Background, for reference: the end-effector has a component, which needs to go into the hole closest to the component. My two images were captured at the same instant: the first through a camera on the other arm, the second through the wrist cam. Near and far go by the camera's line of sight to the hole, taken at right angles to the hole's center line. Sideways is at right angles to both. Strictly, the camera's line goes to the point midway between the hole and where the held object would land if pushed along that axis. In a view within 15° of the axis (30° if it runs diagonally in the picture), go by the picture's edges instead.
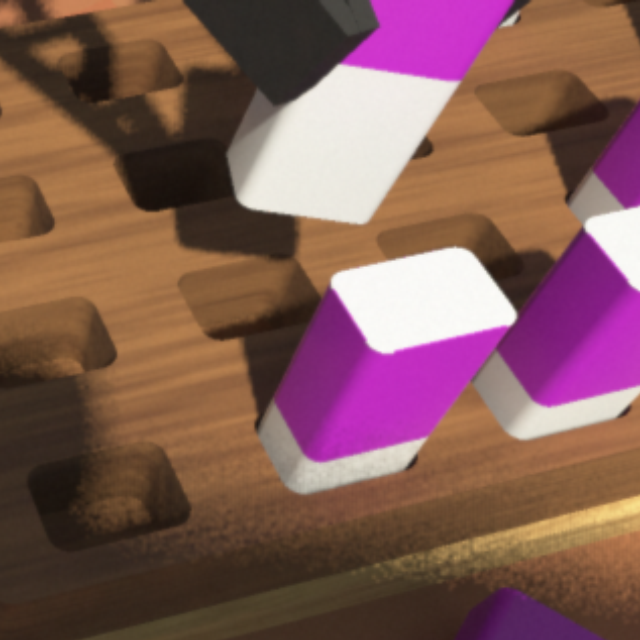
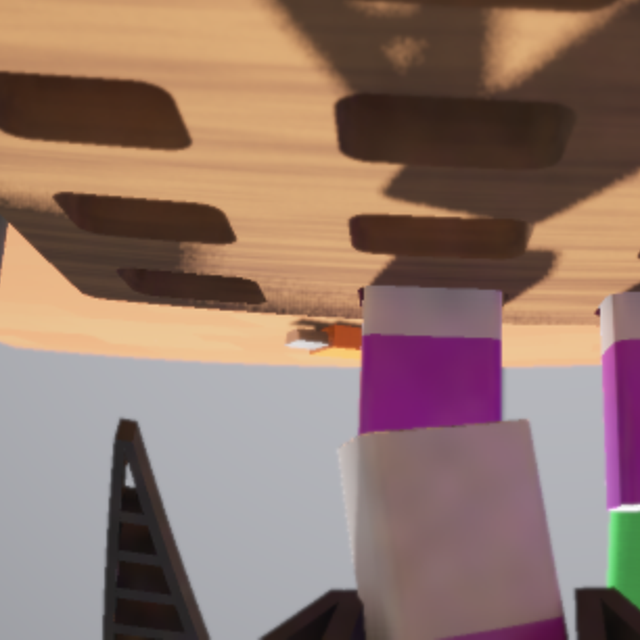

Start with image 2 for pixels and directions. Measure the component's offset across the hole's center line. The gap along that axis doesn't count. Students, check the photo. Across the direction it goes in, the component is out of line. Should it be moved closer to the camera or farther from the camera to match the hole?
Closer
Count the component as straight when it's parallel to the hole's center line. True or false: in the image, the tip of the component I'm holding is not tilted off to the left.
False
